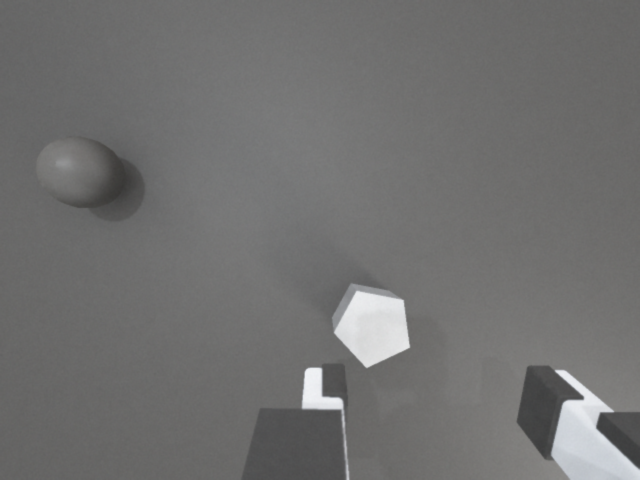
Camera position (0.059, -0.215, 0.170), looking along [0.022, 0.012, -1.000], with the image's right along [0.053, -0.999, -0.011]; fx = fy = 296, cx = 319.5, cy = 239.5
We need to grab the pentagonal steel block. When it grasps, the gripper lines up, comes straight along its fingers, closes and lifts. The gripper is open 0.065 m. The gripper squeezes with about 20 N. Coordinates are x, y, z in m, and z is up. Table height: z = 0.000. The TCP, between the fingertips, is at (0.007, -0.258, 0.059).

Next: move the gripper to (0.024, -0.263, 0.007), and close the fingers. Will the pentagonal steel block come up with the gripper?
No

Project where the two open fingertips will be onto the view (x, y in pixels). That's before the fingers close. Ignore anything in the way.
(346, 314) and (465, 315)

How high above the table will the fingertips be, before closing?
0.007 m
